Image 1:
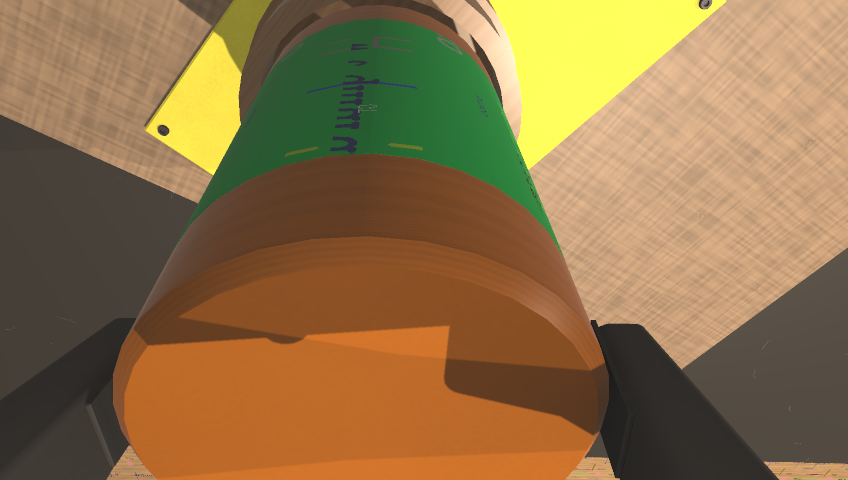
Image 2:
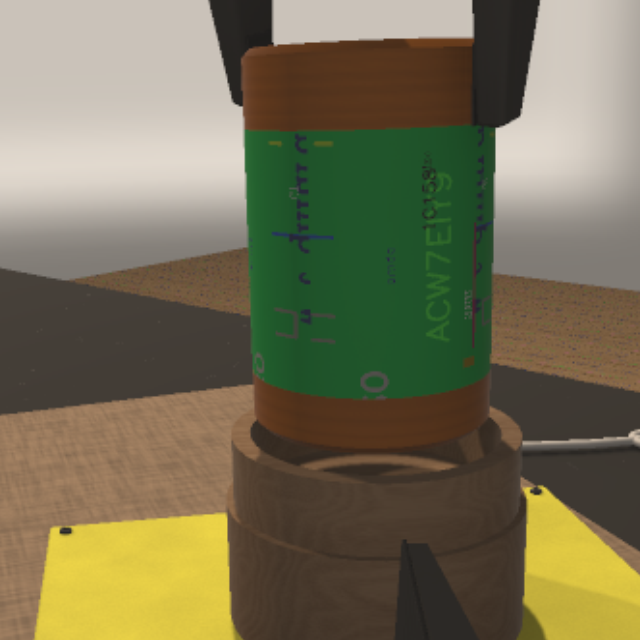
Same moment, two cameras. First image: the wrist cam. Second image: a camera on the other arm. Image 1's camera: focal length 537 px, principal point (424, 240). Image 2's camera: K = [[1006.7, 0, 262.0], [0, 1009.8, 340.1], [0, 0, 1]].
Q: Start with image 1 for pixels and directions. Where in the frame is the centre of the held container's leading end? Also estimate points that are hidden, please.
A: (381, 125)

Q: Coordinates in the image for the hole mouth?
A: (382, 125)

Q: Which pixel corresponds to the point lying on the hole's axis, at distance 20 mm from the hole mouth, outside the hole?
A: (380, 159)

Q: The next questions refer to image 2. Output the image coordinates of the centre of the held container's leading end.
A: (370, 415)

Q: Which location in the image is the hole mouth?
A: (374, 428)

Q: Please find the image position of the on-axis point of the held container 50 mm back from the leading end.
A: (368, 227)

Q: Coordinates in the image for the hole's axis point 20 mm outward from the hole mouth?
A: (374, 356)

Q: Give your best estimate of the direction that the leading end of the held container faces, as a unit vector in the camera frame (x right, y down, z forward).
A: [0.03, 0.97, 0.24]

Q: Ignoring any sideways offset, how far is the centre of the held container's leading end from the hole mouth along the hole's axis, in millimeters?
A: 4.3 mm

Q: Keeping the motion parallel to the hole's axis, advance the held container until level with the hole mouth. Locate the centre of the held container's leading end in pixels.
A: (370, 430)

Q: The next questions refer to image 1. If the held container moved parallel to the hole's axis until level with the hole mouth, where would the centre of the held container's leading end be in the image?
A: (382, 119)

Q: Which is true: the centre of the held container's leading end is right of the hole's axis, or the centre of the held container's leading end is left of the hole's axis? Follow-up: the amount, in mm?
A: Left, 0.2 mm

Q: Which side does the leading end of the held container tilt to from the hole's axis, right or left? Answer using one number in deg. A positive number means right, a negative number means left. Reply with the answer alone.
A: 0

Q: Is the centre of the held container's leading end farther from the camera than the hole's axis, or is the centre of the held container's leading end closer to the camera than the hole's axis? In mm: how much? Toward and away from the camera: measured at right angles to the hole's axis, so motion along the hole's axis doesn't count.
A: Closer, 1.8 mm

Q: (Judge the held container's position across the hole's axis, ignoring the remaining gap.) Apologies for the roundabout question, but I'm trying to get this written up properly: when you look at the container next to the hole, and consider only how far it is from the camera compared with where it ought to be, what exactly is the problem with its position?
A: It's too close to the camera

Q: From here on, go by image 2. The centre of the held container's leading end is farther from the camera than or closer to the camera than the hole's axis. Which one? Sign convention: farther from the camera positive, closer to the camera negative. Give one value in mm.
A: -1.5

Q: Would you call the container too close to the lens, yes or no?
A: Yes
